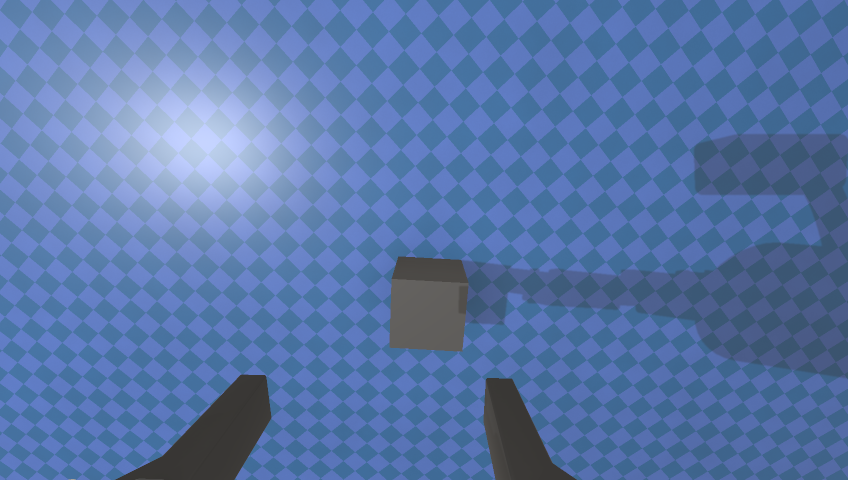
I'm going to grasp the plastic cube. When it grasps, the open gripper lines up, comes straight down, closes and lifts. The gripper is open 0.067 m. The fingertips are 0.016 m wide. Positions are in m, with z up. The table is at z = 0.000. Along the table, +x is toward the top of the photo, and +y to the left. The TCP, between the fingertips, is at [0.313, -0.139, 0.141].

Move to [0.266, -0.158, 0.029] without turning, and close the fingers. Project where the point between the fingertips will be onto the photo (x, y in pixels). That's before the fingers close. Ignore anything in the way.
[432, 340]

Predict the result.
It's held firmly, and lifts cleanly.
